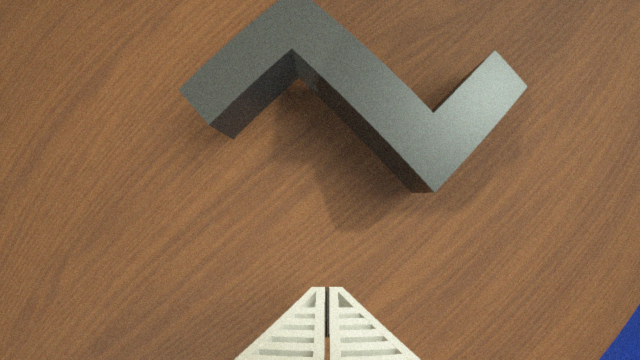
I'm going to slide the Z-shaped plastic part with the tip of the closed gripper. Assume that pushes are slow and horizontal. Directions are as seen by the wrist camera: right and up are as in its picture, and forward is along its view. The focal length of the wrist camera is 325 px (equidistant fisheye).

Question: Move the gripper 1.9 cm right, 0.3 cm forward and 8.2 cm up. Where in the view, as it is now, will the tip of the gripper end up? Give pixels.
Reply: [380, 51]

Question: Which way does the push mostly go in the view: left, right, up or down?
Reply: up

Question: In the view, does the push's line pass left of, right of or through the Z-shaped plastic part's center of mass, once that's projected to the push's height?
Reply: Right of it

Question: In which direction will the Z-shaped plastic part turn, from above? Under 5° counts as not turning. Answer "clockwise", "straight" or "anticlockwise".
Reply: anticlockwise
